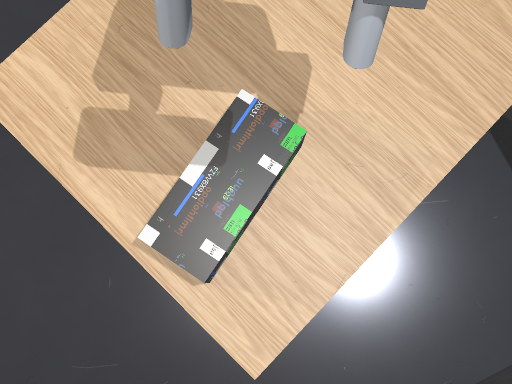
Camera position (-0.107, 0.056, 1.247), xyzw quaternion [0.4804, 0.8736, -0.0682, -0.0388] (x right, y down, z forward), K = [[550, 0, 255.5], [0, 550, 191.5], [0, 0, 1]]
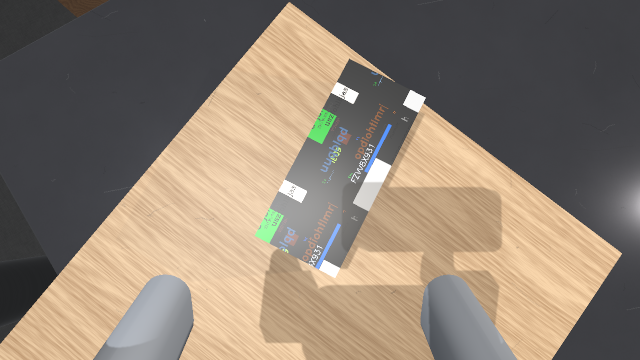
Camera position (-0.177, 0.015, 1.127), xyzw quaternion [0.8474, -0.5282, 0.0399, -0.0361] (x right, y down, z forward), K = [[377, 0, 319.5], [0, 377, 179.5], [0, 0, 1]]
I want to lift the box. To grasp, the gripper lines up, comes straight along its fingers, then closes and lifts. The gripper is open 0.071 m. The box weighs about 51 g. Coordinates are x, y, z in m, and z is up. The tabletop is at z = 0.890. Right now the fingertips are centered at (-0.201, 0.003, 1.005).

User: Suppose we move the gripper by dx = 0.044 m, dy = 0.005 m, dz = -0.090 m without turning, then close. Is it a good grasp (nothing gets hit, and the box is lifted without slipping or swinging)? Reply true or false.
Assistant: false

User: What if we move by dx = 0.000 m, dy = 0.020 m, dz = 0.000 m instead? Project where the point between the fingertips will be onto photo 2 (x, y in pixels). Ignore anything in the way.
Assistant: (250, 274)

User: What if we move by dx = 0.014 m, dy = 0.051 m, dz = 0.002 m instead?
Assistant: (182, 189)

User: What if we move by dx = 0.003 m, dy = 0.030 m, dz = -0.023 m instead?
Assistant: (240, 247)

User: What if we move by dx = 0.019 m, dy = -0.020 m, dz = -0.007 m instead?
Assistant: (387, 272)

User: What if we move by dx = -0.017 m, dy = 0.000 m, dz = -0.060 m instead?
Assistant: (292, 308)

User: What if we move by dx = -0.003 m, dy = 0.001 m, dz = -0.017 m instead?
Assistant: (301, 299)

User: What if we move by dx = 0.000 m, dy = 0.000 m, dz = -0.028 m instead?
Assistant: (308, 287)
